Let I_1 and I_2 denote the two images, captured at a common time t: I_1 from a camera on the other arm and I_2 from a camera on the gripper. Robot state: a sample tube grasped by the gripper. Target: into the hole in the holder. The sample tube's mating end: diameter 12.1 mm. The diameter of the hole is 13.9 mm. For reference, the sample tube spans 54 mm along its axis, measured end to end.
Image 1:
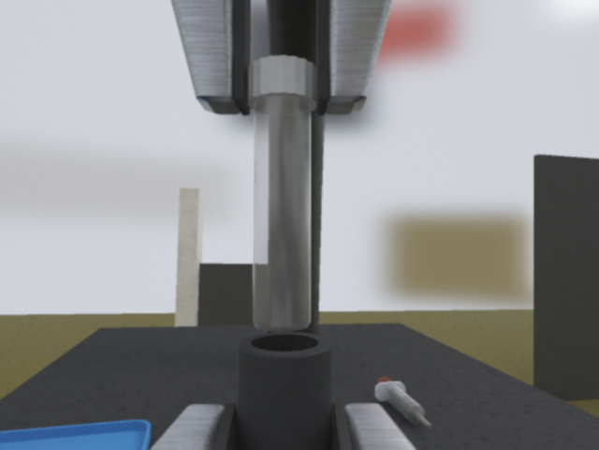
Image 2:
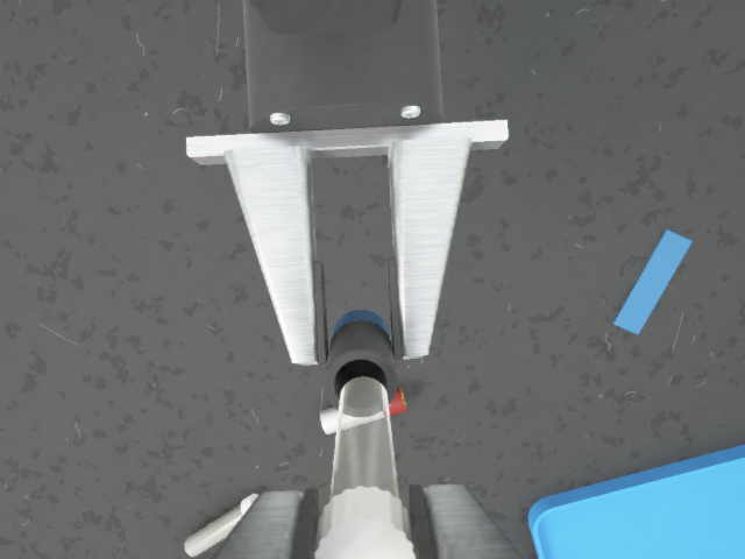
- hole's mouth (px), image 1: [284, 342]
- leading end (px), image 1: [281, 325]
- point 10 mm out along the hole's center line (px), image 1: [285, 292]
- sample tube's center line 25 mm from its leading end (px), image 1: [282, 206]
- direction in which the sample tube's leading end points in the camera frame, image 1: [0.00, 1.00, -0.04]
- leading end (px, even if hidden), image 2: [363, 397]
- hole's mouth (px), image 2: [360, 384]
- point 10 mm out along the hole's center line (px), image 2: [360, 402]
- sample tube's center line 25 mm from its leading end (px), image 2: [364, 452]
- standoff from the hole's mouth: 2.8 mm
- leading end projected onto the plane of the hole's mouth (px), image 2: [363, 392]
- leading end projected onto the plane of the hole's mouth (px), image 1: [281, 339]
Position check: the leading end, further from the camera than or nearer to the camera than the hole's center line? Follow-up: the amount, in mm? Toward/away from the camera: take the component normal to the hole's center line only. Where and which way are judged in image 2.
2.3 mm further
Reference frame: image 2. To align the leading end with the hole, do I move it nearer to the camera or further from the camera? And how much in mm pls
2.3 mm nearer
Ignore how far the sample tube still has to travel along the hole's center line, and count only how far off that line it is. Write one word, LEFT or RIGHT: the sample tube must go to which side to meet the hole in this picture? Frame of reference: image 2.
LEFT
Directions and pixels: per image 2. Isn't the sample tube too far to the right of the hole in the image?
Yes
